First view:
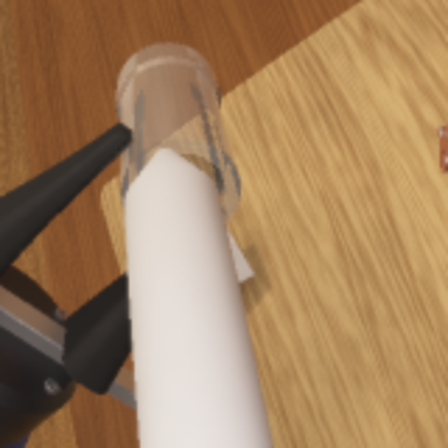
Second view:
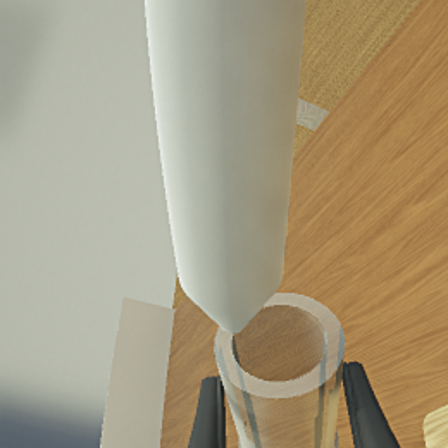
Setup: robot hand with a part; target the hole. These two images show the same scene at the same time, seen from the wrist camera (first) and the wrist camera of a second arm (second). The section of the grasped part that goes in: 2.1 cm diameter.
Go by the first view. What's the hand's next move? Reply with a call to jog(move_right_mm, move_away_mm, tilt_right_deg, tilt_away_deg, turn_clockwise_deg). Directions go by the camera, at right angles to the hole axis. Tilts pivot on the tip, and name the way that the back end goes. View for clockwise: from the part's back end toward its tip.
jog(2.7, 11.1, -1, -7, 0)
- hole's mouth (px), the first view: (181, 192)
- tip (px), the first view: (165, 157)
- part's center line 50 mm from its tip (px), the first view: (186, 304)
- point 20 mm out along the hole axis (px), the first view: (187, 235)
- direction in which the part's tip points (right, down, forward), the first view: [-0.11, -0.73, 0.67]
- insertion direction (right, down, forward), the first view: [-0.08, -0.65, 0.76]
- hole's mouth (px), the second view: (279, 341)
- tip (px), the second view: (233, 324)
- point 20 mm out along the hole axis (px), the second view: (273, 280)
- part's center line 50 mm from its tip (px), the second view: (226, 135)
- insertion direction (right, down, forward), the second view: [0.06, 0.73, 0.68]
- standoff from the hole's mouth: 0.15 cm
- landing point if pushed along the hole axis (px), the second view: (233, 328)
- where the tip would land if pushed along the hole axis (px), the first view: (165, 154)
